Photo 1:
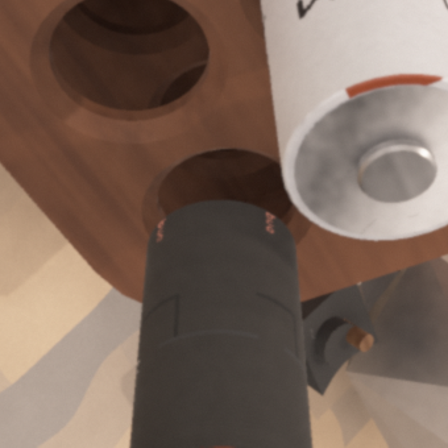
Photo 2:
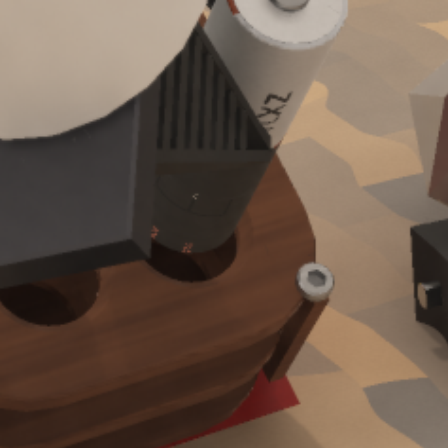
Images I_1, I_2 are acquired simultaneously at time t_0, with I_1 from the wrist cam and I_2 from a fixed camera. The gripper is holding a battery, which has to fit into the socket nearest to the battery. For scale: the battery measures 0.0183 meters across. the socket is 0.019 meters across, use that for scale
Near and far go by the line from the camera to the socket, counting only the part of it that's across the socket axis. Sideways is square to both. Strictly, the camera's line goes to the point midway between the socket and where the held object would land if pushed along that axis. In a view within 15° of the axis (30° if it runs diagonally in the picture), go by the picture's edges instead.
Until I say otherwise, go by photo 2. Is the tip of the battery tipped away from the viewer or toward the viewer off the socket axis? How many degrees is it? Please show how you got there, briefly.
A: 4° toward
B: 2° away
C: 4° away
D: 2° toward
If it were straight, the battery would be seen about 33° from end-on
It's seen about 31° from end-on
Its back end leans 33 - 31 = 2° toward the viewer, so its tip points away from the viewer
So: B

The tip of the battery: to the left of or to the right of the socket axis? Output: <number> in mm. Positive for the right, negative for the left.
-2.0

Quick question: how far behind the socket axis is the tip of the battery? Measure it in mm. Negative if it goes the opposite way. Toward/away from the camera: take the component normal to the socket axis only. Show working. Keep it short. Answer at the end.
Photo 2: tip at [185, 204], socket at [188, 226]
Photo 1: tip at [221, 250], socket at [228, 212]
Let g be the gap along the axis, d the offset away from photo 2's camera, and s the offset to the right in photo 2
s ≈ -2.0 mm
In photo 2 it looks 3.2 mm out along the axis: 0.54 g + 0.84 d = 3.2
In photo 1 it looks -1.1 mm across the axis (right is positive): 0.92 d - 0.39 s = -1.1
Solving: g = 9.1 mm, d = -2.0 mm
So: -2.0
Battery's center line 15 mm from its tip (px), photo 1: [221, 352]
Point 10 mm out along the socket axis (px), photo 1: [231, 270]
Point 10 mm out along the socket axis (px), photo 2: [201, 197]
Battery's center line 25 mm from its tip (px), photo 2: [221, 130]
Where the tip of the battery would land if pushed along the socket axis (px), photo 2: [173, 231]
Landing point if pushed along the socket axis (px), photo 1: [218, 198]

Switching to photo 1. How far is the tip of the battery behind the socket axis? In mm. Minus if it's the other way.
-2.6

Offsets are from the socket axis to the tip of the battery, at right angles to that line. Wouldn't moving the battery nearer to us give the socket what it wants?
No
